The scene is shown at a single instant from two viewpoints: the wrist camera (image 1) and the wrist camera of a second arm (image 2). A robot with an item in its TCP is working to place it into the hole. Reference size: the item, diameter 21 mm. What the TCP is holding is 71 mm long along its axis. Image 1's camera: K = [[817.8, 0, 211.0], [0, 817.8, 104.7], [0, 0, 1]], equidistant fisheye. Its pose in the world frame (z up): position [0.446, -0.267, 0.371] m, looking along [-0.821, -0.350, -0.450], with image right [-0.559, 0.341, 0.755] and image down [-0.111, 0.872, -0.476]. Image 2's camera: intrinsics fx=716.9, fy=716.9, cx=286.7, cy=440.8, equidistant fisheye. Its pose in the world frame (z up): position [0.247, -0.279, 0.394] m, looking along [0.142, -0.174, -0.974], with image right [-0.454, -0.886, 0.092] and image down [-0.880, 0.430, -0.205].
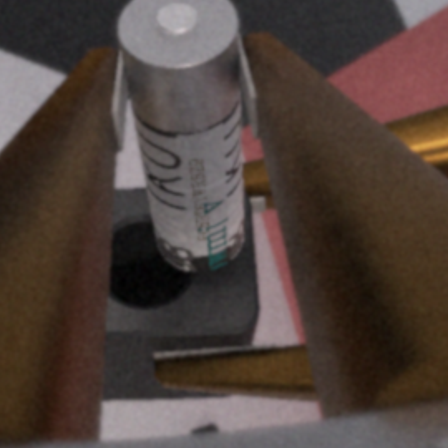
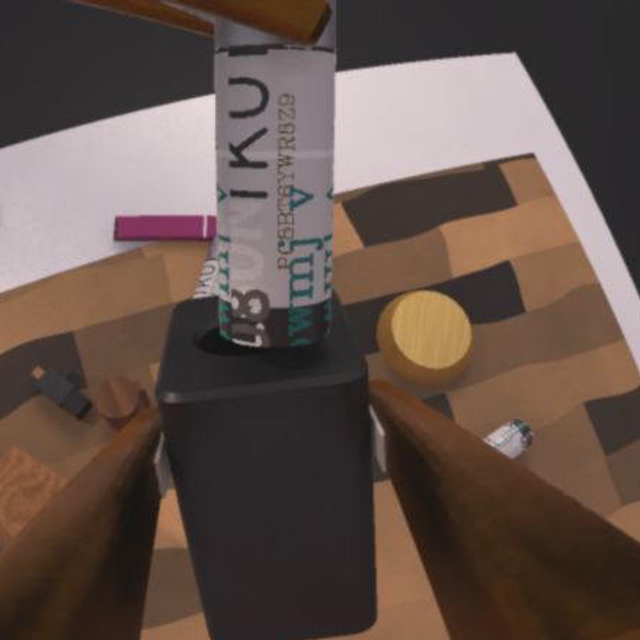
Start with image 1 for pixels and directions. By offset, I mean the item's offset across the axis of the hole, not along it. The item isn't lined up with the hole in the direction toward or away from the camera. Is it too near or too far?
Too far
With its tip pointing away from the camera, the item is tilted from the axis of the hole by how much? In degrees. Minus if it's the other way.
-6
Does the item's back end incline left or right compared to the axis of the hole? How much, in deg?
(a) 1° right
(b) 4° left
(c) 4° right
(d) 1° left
b
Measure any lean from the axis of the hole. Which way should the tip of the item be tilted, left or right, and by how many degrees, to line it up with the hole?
Left, 4 degrees
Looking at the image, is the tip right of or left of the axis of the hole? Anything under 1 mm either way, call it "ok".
right
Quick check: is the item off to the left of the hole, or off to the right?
It's off to the right.
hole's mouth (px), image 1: (145, 261)
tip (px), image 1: (200, 233)
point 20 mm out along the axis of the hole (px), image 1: (141, 225)
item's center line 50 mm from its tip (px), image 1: (185, 97)
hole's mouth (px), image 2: (251, 331)
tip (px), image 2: (275, 331)
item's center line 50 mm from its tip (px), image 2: (275, 63)
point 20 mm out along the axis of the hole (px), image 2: (239, 239)
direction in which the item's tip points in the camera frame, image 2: [0.00, 0.90, 0.44]
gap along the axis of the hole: 5 mm
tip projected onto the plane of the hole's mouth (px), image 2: (277, 353)
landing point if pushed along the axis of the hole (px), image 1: (199, 242)
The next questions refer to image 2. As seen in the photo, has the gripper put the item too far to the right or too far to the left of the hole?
It has put it too far to the right.
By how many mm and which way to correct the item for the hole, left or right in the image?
5 mm left
